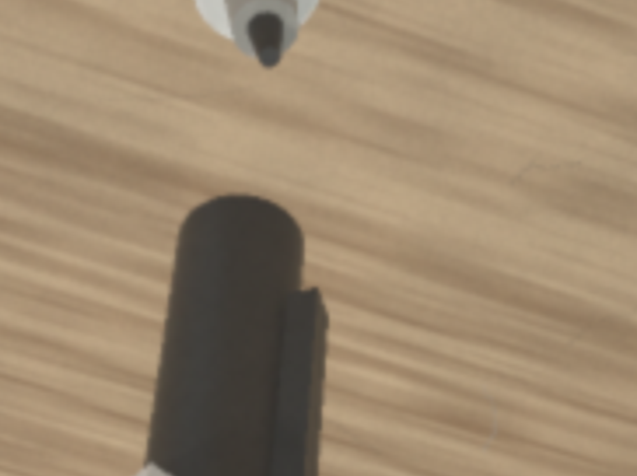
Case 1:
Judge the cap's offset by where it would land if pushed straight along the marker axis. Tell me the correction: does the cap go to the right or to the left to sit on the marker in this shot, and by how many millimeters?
To the right, 4.7 millimeters
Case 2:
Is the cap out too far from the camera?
Yes
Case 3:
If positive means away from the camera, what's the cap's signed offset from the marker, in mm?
+3.3 mm
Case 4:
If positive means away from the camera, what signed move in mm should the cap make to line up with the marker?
-3.3 mm
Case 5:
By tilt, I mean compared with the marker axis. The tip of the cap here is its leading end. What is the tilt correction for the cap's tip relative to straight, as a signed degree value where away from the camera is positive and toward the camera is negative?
+5°
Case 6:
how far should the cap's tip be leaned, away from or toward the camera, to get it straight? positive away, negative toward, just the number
+5°
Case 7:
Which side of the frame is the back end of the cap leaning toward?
Left
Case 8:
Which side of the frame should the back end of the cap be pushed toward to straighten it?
Right
